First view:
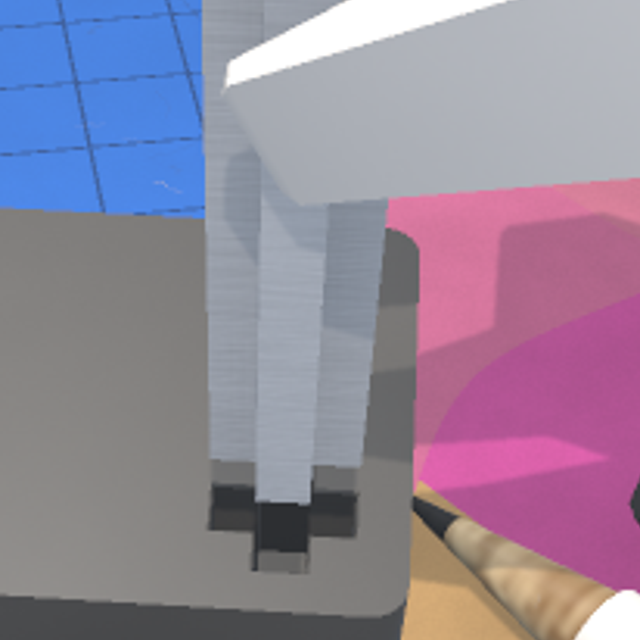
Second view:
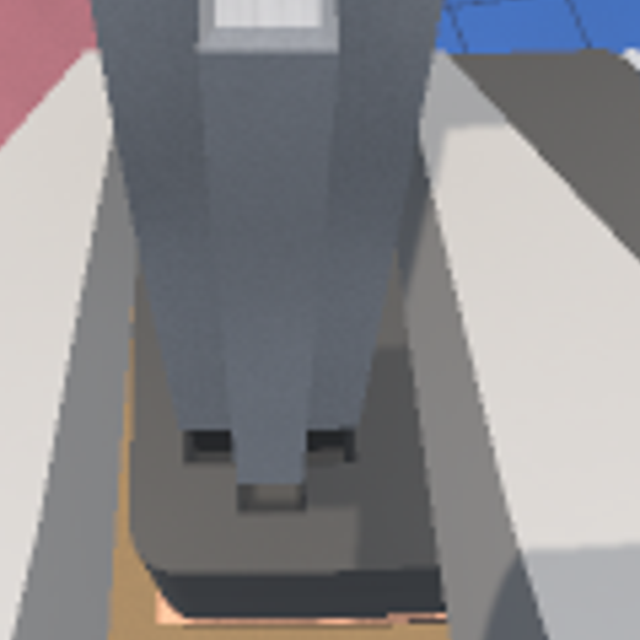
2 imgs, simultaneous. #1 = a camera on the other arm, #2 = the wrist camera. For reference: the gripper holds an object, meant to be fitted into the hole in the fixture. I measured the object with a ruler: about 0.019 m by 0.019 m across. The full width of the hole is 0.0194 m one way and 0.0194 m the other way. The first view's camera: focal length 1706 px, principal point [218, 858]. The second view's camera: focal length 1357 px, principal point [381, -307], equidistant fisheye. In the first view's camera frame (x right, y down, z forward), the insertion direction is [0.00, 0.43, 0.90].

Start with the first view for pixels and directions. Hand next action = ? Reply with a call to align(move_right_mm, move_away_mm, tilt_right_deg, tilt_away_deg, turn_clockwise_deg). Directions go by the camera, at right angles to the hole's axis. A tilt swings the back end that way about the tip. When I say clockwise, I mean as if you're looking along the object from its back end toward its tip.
align(0.0, 0.0, 0, 0, 0)
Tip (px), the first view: [286, 446]
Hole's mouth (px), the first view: [283, 510]
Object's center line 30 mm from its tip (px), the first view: [294, 269]
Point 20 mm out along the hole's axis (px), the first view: [288, 410]
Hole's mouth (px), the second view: [268, 433]
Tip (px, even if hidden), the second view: [267, 403]
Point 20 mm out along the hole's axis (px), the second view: [267, 385]
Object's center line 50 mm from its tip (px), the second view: [266, 220]
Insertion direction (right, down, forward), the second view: [-0.06, 0.72, 0.69]
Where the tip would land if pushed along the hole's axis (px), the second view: [268, 433]
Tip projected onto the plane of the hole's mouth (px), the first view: [283, 510]
